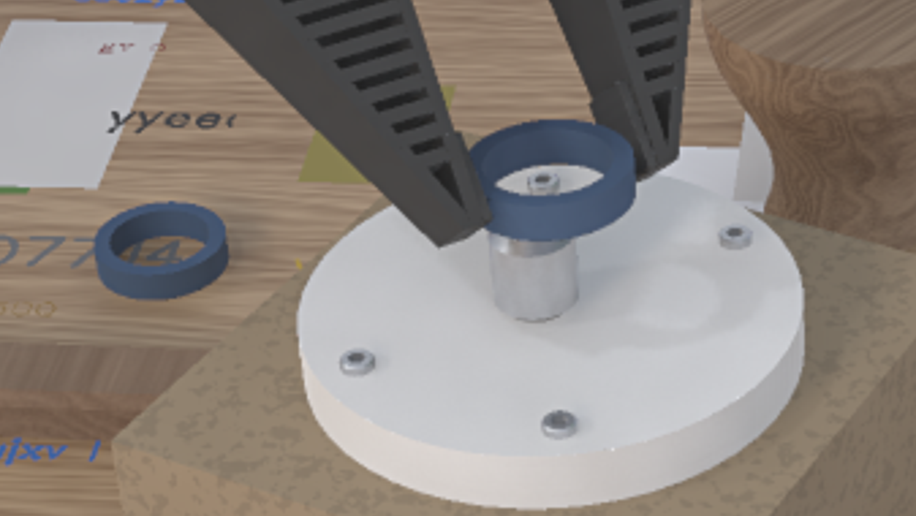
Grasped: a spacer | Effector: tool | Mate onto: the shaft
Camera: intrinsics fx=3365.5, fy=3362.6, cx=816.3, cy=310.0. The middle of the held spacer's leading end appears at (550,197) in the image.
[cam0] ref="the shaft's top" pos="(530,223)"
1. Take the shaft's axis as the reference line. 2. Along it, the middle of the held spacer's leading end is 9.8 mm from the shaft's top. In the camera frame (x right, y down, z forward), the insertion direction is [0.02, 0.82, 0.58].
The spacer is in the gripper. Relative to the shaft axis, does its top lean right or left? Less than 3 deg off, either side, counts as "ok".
ok

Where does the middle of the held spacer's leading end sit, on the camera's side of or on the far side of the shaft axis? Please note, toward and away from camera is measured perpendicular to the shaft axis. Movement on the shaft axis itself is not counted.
camera's side

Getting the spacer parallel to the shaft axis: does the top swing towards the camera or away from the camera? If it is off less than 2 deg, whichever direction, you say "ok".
towards

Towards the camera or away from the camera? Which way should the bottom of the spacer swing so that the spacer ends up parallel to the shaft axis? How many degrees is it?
away, 3 deg

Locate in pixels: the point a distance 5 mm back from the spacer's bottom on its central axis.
(548,172)

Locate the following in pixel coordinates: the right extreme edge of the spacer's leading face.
(636,190)

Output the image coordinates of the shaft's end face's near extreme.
(532,241)

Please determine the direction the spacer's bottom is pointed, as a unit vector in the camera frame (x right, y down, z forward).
[0.04, 0.84, 0.54]

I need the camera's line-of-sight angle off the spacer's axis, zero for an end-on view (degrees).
60 deg

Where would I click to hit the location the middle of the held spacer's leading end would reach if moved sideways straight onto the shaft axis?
(527,177)

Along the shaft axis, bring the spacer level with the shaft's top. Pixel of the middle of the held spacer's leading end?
(554,243)
